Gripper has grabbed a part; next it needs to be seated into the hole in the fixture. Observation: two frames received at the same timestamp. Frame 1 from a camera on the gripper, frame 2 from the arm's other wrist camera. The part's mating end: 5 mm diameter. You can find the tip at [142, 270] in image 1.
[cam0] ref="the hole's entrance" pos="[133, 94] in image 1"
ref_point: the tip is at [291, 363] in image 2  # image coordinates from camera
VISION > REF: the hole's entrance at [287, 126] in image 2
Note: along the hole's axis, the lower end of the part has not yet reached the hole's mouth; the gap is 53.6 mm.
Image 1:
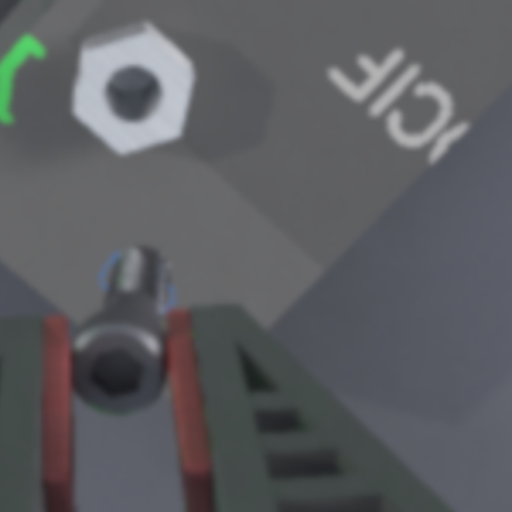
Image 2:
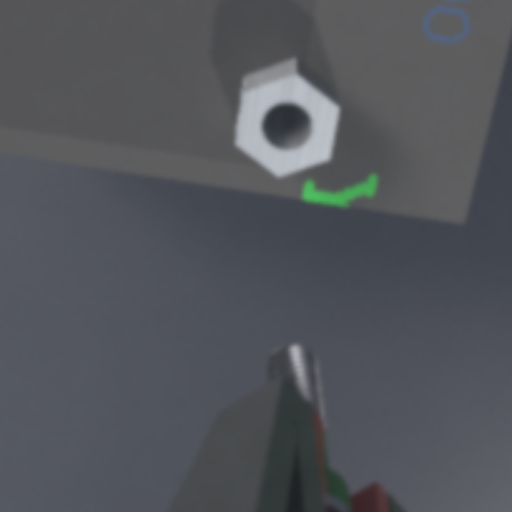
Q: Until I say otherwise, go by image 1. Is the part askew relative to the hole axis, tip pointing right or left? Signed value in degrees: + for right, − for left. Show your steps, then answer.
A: Tip at [142, 270]
20 mm back along its center line: [120, 360]
If it were straight, that would be at [152, 361]
The difference has a component of 31.9 px left
At about 12.85 px/mm, that's 31.9 / 12.85 = 2.5 mm
Its tail end leans asin(2.5 / 20) = 7° that way, so its tip points right
So: 7
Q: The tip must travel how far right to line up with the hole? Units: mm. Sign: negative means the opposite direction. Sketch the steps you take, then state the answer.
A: Tip at [142, 270], hole at [133, 94]
Gap along the axis ≈ 53.6 mm
Pushed straight in, it lands at [124, 98]
Its miss has a component of 9.8 px left
Scale that way ≈ 9.15 px/mm
Offset = 9.8 / 9.15 = 1.1 mm
So: 1.1
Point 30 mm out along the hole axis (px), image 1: [144, 180]
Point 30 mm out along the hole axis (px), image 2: [284, 240]
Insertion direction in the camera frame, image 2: [-0.02, -0.59, 0.81]
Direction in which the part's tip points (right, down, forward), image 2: [-0.08, -0.67, 0.74]
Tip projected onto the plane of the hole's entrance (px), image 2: [294, 131]
